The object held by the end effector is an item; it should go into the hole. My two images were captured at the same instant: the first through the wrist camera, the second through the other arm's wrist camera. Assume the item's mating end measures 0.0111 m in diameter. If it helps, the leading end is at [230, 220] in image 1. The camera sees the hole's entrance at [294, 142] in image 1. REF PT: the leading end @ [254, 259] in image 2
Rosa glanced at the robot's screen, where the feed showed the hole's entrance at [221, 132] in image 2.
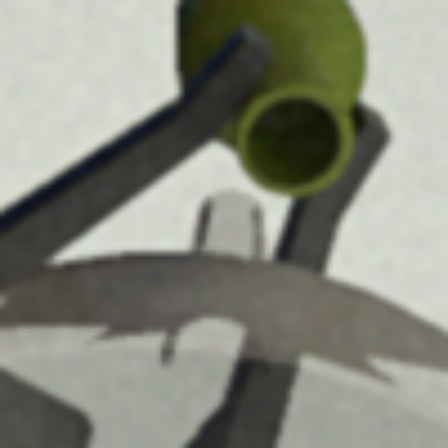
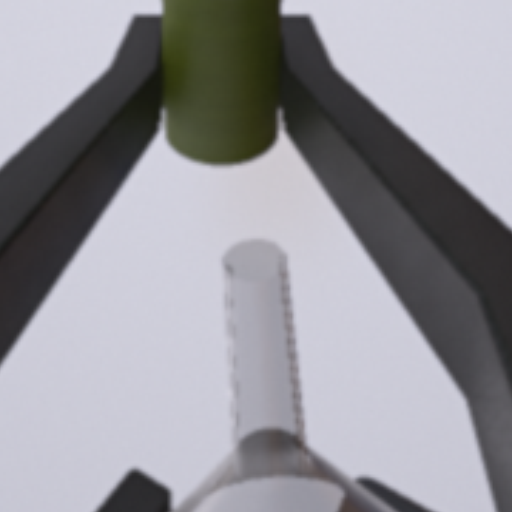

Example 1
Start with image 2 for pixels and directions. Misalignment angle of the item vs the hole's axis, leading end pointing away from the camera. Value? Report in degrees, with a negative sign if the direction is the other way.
+3
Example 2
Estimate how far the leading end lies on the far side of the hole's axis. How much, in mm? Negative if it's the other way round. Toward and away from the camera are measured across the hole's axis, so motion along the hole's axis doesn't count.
-9.9
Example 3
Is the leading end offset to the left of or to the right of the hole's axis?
Right
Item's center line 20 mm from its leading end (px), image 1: [222, 291]
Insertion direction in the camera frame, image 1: [0.00, -0.45, 0.90]
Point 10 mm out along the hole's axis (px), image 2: [221, 191]
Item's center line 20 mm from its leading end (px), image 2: [263, 377]
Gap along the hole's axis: 13.7 mm
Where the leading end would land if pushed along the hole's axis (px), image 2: [255, 176]
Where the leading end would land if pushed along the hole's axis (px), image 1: [226, 181]
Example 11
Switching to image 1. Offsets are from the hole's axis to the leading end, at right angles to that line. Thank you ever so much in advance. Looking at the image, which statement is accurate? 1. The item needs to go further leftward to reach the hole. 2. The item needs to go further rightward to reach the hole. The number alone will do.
2
